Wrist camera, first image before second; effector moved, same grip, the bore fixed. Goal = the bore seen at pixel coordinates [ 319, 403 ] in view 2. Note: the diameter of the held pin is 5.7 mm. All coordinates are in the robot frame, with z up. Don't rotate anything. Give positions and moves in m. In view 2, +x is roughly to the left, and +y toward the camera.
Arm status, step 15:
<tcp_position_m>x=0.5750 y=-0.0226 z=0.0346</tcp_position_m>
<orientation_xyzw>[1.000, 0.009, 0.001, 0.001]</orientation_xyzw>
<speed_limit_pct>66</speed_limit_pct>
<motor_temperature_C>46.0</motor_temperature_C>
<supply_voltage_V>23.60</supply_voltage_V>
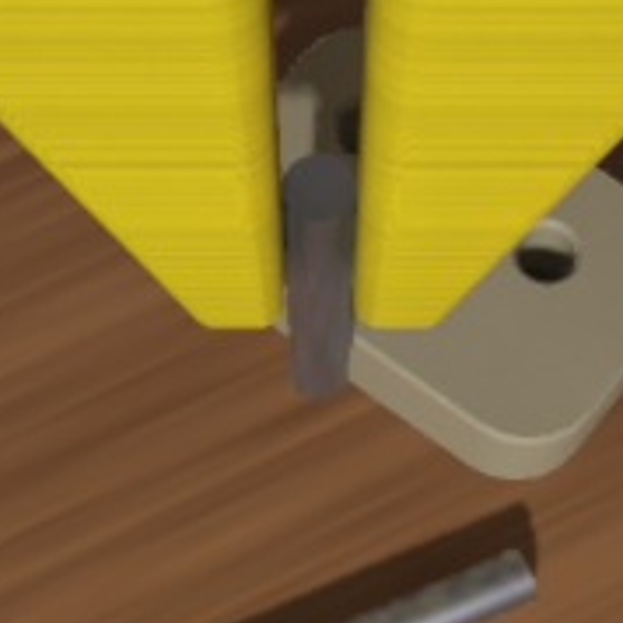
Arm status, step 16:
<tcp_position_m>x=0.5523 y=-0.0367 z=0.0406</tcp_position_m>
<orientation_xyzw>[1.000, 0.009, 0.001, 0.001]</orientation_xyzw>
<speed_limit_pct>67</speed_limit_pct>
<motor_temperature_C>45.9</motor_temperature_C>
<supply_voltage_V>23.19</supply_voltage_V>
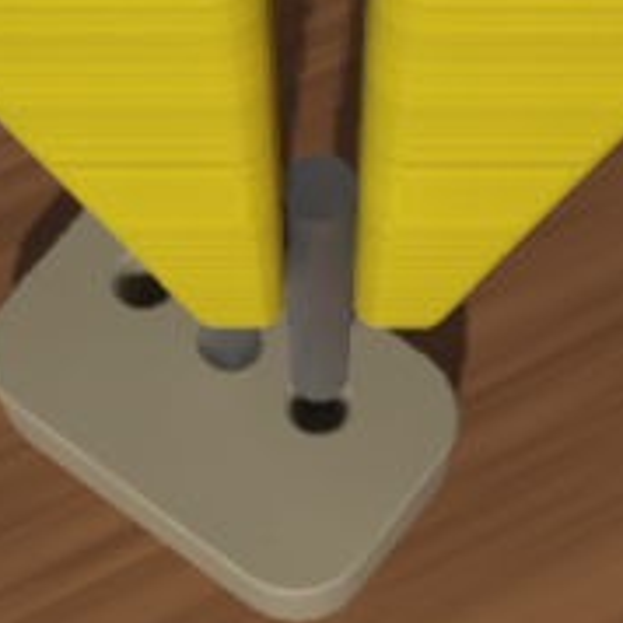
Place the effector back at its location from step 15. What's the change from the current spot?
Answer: x=0.0227 y=0.0141 z=-0.0060

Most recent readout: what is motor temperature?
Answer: 45.9 C
